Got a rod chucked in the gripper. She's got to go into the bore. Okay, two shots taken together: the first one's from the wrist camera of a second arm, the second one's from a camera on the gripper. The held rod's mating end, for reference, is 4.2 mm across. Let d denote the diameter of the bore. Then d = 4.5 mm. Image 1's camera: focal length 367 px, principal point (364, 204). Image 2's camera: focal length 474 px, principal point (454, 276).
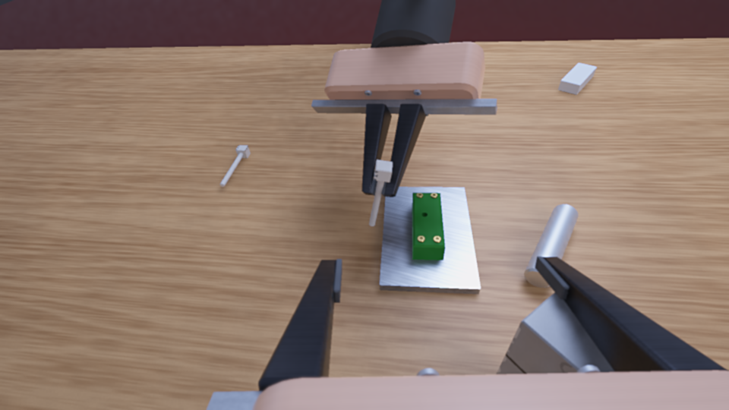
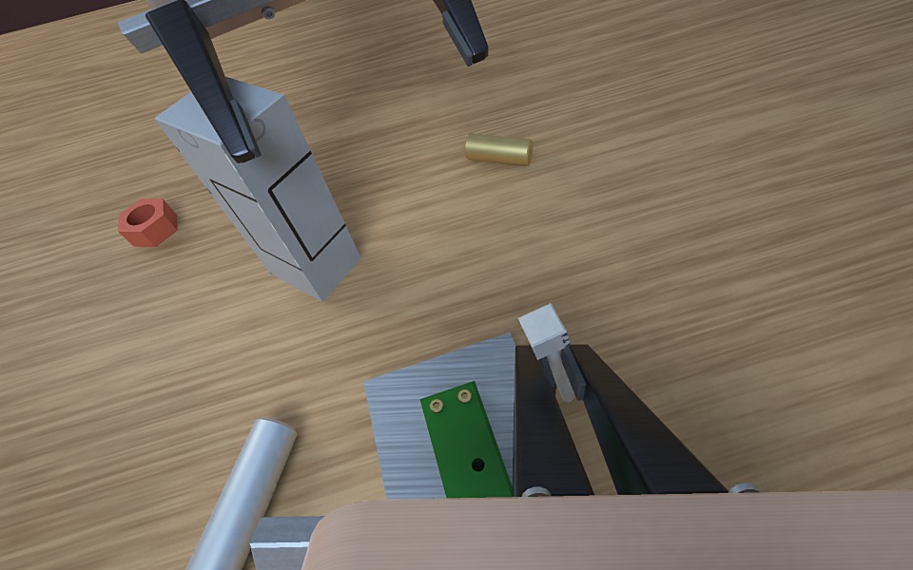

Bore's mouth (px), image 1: (424, 214)
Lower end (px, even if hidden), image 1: (371, 224)
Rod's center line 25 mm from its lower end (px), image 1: (376, 200)
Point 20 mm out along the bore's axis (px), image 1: (426, 194)
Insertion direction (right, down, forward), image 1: [0.06, 0.72, 0.70]
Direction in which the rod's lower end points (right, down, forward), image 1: [-0.12, 0.68, 0.73]
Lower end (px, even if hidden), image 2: (568, 397)
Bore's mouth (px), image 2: (478, 464)
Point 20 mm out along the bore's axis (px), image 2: (472, 447)
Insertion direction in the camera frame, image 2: [0.13, 0.58, 0.80]
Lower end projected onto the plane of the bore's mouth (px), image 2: (568, 397)
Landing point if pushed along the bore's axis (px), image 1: (371, 225)
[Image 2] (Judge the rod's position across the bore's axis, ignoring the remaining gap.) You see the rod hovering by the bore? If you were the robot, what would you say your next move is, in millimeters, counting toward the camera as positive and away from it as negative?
+23.3 mm
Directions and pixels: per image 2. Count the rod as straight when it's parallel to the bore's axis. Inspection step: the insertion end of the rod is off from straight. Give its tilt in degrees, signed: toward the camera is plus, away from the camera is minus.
-2°
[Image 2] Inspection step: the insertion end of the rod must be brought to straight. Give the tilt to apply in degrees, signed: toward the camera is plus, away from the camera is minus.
2°
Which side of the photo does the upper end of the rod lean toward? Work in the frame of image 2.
The left.
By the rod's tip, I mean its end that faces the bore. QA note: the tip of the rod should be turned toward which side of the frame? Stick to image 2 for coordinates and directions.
Left
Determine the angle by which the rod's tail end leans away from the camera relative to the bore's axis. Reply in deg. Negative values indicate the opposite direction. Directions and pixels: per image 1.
-2
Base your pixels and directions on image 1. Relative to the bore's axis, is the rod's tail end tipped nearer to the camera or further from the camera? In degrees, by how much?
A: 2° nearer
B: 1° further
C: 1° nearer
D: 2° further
A
